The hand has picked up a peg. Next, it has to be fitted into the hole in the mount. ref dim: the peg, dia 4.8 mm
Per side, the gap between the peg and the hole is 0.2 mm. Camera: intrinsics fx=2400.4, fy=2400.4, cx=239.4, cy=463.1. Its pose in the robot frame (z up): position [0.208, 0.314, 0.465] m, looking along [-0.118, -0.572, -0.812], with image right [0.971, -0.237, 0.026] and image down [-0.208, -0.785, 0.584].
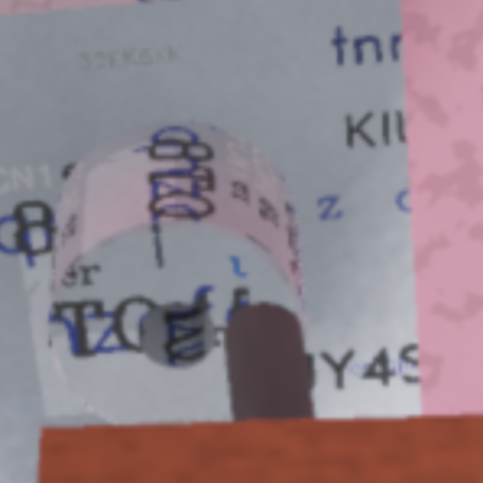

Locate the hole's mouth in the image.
[177, 335]
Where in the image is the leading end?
[263, 335]
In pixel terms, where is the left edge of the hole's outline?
[137, 337]
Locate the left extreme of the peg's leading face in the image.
[223, 338]
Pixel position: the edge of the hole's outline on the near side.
[175, 302]
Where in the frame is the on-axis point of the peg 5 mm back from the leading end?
[269, 383]
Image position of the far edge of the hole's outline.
[178, 368]
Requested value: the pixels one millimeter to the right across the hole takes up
15.3
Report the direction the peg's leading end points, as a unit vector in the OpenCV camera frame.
[-0.06, -0.60, 0.80]
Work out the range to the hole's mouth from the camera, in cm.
15.7 cm
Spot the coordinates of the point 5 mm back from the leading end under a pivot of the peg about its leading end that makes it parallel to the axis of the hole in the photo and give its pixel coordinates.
[265, 382]
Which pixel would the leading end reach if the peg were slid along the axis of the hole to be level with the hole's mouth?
[256, 236]
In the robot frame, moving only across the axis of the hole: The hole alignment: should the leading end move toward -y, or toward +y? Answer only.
-y
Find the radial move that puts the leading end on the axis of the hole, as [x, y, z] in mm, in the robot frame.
[-6.8, -6.0, 0.0]
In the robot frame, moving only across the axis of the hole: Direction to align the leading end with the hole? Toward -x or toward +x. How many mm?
-x, 6.8 mm
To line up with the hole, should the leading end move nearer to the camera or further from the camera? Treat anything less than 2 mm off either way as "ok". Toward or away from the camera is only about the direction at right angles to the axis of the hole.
Further
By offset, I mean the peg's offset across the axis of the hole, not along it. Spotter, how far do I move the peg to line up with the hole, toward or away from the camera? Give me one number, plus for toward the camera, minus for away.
-7.3 mm
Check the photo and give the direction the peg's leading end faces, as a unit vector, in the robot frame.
[-0.03, 0.02, -1.00]
